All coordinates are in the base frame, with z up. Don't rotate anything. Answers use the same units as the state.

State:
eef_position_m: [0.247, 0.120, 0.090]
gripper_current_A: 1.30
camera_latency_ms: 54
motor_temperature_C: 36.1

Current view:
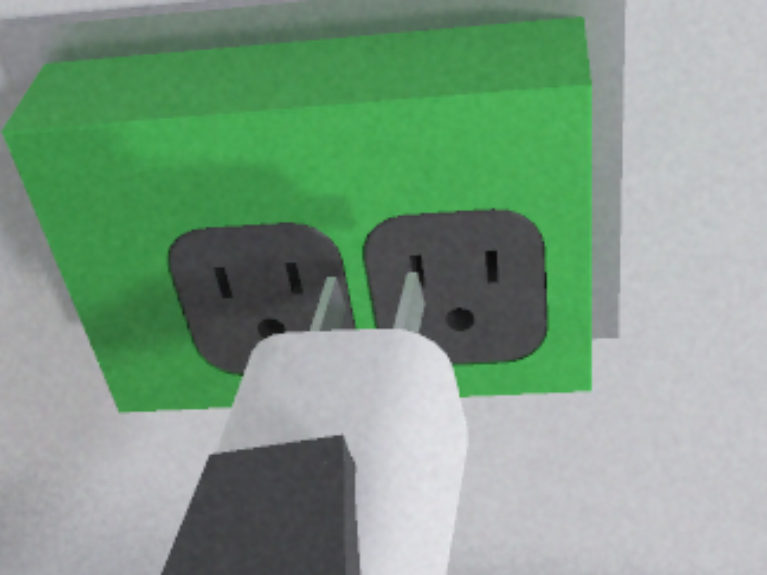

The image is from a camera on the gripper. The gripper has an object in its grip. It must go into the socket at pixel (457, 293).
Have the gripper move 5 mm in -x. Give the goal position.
[0.242, 0.120, 0.090]
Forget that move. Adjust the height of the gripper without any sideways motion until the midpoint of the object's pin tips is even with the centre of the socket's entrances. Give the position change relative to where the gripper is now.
[0.000, 0.000, -0.018]
